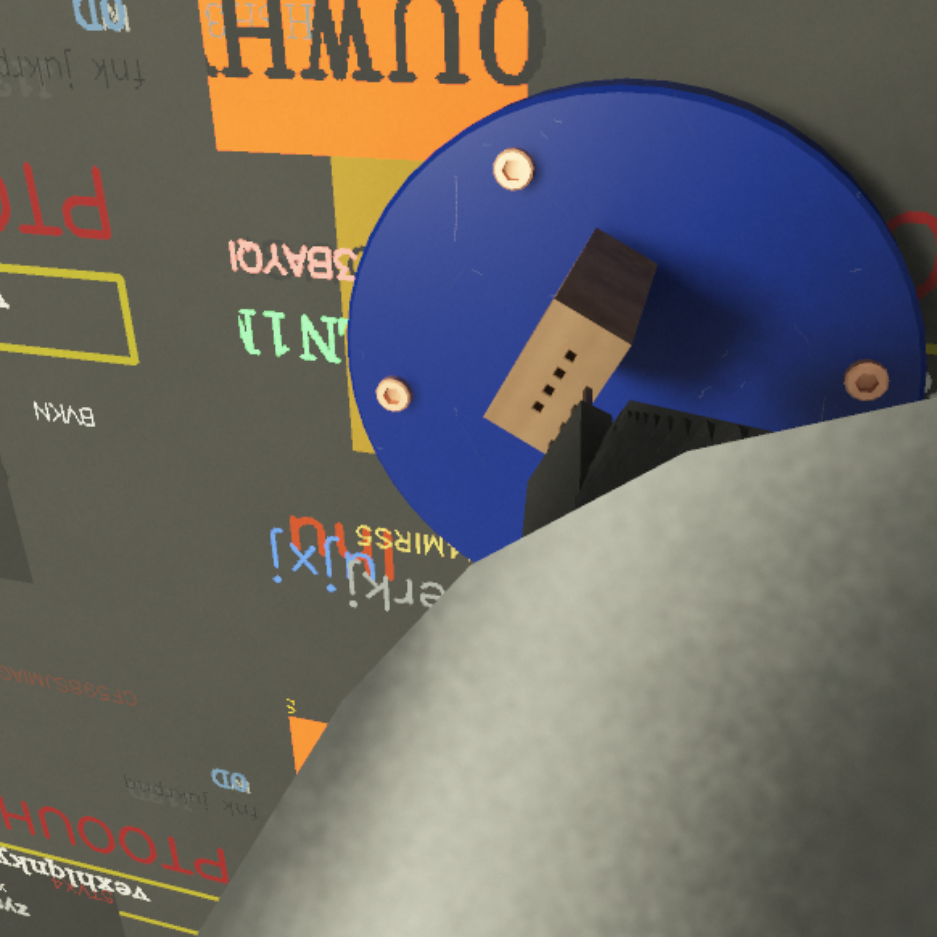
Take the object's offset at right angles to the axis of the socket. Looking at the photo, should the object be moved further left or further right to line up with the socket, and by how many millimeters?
Further left, 3.1 mm

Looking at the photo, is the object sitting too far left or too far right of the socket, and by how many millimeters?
Too far right, 3.1 mm

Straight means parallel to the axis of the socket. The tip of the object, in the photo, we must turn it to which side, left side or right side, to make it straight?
right

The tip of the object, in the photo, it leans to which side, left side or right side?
left

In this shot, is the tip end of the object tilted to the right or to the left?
It's tilted to the left.
